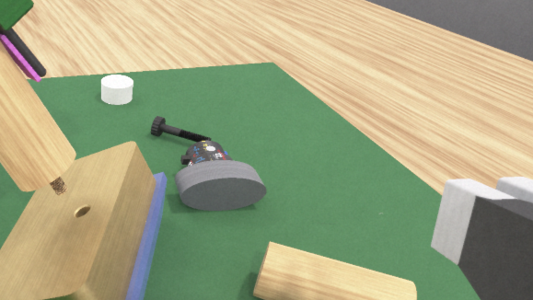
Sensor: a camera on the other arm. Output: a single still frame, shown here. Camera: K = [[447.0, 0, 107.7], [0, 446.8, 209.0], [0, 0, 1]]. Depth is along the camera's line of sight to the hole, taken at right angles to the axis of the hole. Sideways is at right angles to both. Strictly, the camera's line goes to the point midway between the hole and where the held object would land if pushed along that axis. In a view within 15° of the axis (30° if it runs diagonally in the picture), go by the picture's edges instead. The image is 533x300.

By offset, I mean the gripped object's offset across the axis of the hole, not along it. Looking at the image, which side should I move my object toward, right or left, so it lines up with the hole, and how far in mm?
Right, 2 mm
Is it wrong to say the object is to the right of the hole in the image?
Yes
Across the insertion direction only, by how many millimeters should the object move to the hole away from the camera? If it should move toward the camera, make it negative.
-10 mm
